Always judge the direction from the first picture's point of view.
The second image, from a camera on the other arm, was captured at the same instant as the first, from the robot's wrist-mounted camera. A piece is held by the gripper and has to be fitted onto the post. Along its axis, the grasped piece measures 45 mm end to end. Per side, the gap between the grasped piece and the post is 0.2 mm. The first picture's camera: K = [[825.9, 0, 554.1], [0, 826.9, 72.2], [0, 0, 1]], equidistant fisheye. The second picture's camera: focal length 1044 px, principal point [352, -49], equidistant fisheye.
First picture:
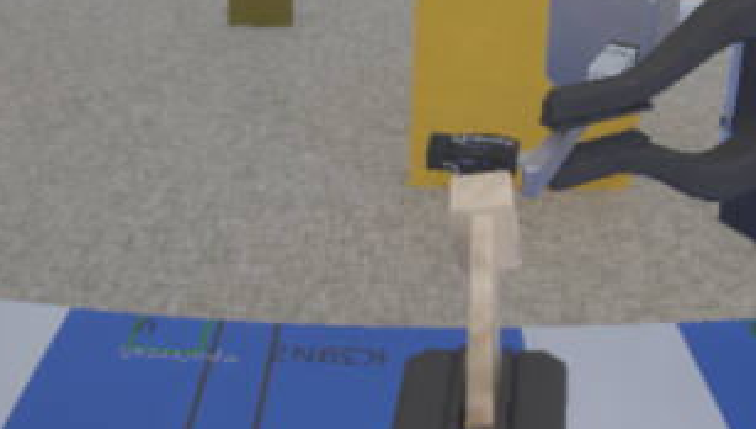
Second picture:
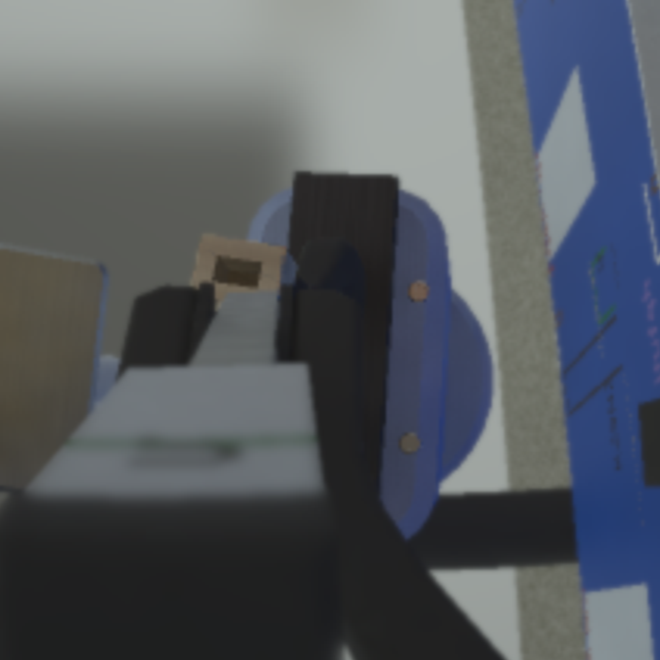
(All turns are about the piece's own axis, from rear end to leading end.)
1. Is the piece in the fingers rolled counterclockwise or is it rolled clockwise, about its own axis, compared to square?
counterclockwise
